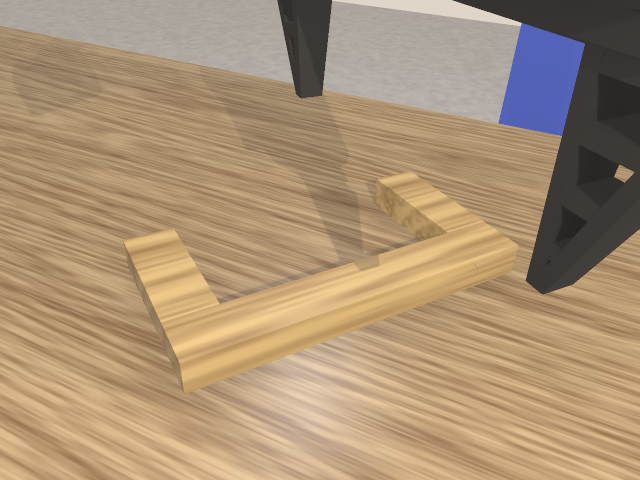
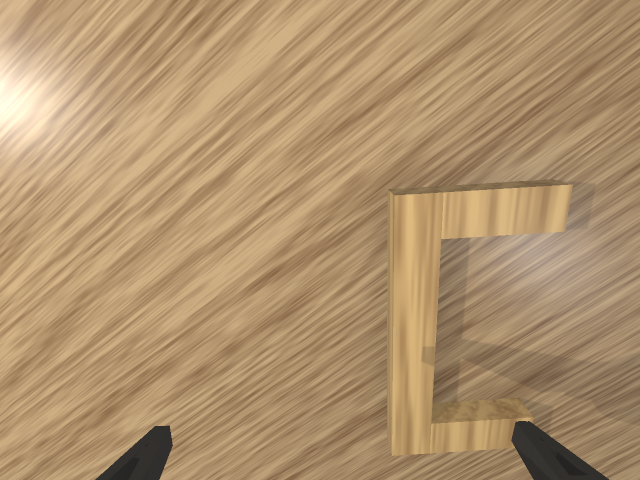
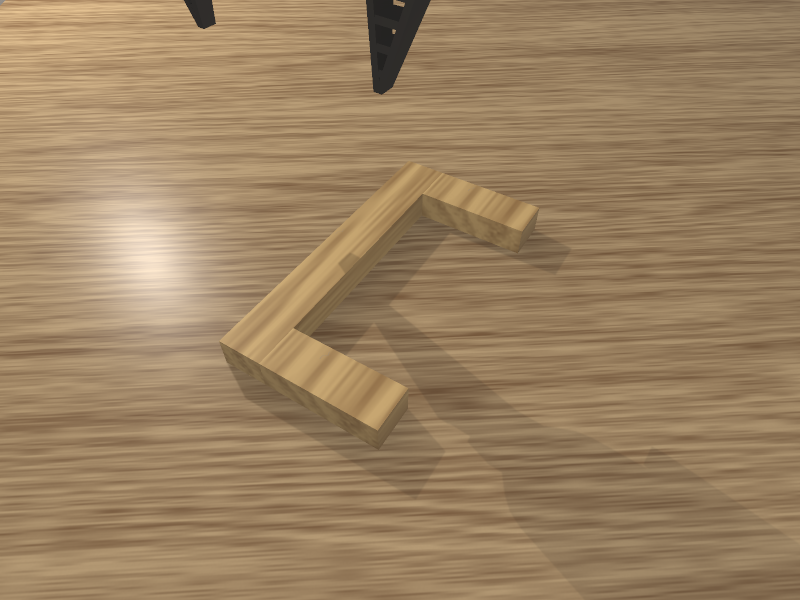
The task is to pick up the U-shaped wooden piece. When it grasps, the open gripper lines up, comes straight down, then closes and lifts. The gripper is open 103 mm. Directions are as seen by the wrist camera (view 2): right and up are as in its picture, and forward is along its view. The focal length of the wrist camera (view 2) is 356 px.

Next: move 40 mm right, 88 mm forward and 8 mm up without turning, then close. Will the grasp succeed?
Yes
